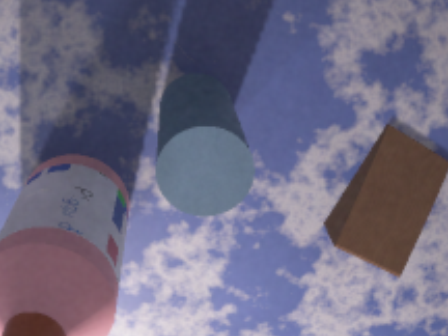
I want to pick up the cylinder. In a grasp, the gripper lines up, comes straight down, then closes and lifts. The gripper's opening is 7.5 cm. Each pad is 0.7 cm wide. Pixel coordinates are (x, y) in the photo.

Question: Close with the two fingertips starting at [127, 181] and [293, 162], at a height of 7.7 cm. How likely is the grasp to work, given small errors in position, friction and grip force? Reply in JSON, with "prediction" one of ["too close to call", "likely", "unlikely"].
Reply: {"prediction": "likely"}
